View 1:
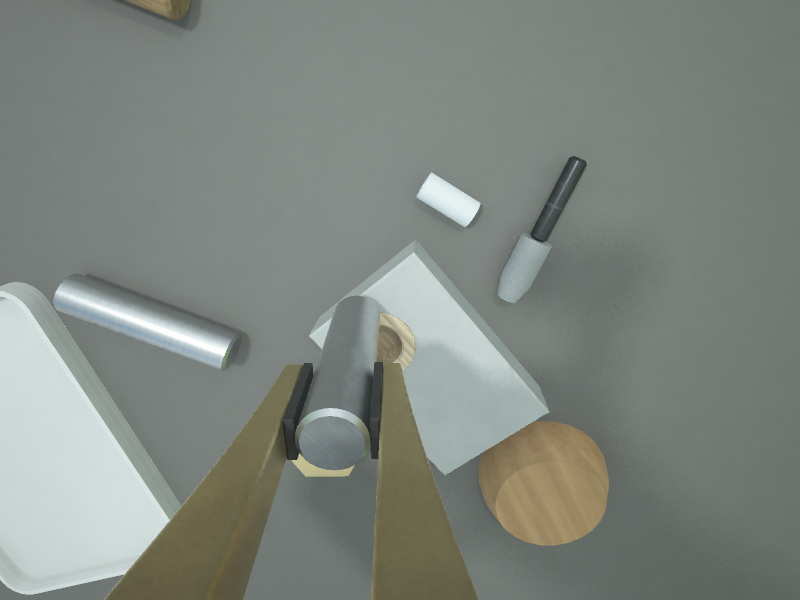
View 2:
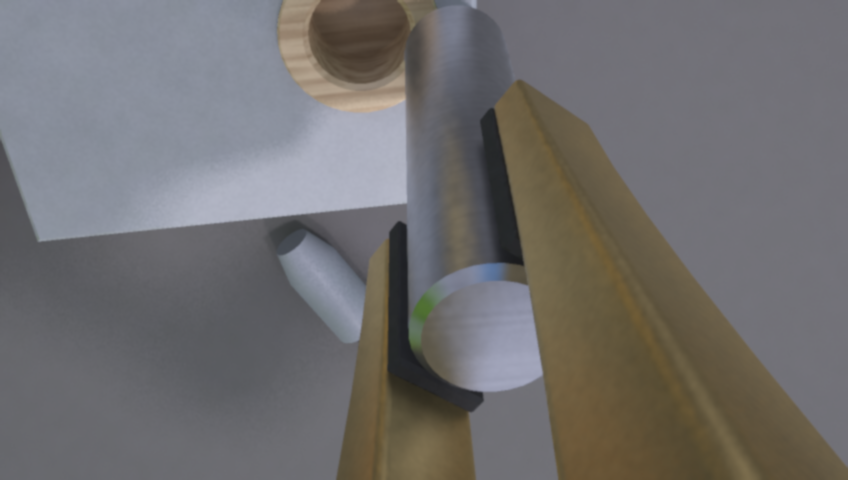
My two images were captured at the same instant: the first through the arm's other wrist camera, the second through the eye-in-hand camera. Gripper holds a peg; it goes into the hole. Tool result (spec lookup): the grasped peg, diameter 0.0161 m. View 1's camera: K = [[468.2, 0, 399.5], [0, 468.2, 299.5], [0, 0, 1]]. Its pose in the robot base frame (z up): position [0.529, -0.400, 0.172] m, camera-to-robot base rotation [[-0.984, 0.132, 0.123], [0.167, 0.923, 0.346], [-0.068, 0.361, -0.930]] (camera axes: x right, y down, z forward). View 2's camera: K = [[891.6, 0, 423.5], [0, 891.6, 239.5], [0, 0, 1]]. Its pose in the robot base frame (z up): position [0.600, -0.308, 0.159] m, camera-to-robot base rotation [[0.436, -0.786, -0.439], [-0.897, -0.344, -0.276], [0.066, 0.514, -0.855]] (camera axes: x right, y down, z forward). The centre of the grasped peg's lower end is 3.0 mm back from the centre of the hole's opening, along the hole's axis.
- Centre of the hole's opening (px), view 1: (379, 346)
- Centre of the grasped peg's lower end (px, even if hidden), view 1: (357, 316)
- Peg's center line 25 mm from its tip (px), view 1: (350, 348)
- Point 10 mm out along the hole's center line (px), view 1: (376, 360)
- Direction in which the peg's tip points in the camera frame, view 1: [-0.01, -0.36, 0.93]
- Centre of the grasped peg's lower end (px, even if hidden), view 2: (455, 52)
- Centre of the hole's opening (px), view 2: (359, 37)
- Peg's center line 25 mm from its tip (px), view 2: (465, 125)
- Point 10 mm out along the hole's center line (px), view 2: (360, 58)
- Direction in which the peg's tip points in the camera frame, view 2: [-0.02, -0.57, 0.82]
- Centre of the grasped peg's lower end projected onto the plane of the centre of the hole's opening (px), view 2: (453, 45)
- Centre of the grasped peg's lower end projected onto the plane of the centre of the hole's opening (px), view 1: (358, 312)

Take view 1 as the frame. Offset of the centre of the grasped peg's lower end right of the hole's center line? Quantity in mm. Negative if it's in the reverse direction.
-11

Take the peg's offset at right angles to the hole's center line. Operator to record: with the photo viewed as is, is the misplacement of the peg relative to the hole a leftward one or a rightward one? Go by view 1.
Leftward

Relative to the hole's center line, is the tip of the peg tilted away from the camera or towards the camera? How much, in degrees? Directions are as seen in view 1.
1° away

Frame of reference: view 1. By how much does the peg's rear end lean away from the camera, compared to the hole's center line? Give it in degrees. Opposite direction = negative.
-1

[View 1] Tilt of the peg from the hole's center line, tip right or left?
Left

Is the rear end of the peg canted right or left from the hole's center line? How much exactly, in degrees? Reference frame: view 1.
4° right

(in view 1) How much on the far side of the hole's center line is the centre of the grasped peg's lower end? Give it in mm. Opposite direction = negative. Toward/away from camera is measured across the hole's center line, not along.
-11

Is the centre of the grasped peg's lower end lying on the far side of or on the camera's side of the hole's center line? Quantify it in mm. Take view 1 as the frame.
11 mm to the camera's side

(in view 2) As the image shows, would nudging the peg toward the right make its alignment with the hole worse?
Yes

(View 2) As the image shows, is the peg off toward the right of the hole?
Yes

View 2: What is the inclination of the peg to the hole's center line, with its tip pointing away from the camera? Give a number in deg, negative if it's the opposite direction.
-3

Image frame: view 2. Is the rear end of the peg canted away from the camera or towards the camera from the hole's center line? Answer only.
Away
